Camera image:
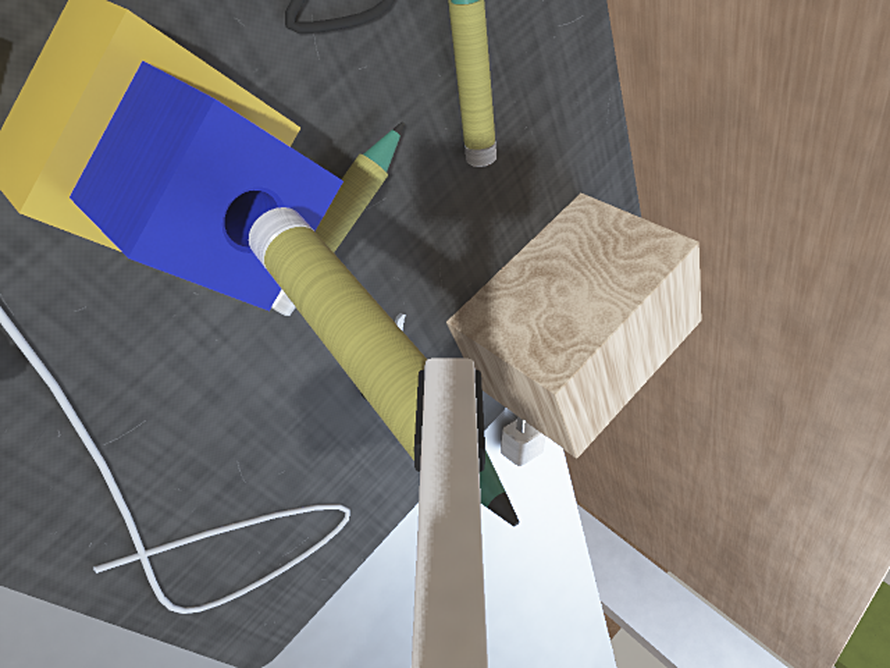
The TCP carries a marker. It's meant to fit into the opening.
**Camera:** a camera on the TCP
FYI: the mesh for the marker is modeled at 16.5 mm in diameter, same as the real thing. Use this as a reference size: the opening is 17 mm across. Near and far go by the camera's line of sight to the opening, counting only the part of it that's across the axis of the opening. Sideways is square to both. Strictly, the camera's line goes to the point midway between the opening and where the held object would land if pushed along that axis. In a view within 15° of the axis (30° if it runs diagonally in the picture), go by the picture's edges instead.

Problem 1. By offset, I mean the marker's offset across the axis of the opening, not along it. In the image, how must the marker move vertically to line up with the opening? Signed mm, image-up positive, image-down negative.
-0.8 mm
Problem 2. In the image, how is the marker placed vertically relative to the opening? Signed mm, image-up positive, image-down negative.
+0.8 mm
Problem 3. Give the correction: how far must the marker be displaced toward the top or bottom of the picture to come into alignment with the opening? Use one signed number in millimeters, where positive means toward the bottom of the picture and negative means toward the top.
+0.8 mm
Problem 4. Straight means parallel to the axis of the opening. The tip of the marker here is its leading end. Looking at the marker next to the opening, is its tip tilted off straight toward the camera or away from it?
Its tip is tilted off toward the camera.
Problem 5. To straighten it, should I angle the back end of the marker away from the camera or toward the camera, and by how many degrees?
Toward the camera, 5 degrees
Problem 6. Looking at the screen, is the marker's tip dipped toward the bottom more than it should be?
No
